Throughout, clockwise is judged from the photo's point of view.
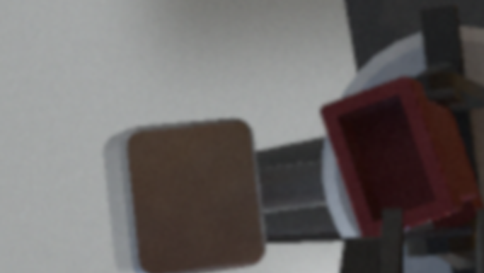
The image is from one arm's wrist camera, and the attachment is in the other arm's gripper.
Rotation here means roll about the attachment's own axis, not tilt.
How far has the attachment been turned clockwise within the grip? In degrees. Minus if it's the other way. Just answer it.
-12
